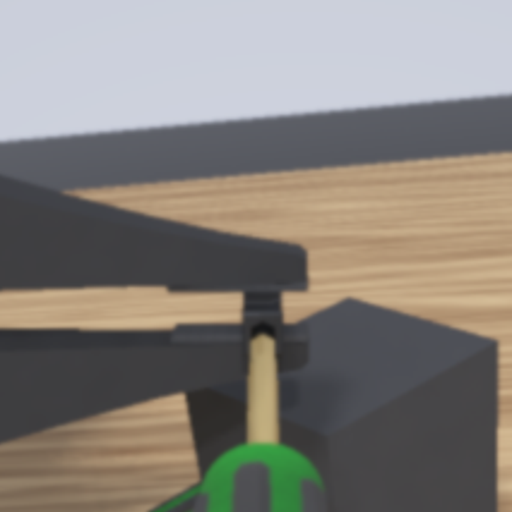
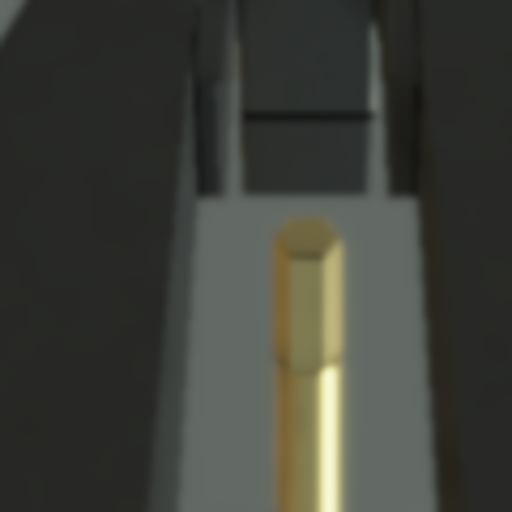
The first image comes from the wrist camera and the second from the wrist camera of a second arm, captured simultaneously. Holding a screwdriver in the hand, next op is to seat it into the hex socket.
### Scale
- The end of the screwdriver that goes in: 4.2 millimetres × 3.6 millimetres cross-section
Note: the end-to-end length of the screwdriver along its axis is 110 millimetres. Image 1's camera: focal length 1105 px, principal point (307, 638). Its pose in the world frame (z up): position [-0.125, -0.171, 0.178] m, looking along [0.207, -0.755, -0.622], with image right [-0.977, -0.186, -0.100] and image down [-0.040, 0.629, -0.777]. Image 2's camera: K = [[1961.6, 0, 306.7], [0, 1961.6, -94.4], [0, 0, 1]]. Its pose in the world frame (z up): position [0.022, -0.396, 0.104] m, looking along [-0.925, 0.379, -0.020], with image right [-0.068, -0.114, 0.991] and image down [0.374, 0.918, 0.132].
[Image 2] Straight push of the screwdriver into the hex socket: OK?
Yes. It's lined up and straight, so slide it straight in.
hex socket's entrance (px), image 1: (263, 335)
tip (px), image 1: (263, 346)
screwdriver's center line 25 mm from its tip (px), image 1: (263, 402)
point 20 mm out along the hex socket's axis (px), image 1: (263, 376)
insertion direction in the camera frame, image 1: [-0.03, -0.54, 0.84]
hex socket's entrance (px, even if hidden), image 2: (307, 160)
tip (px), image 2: (307, 235)
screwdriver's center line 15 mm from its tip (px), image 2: (307, 404)
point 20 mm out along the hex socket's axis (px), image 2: (307, 393)
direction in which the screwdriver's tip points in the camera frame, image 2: [0.00, -0.82, -0.58]
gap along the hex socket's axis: 6.0 mm
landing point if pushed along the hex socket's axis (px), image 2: (307, 160)
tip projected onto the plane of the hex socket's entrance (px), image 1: (263, 335)
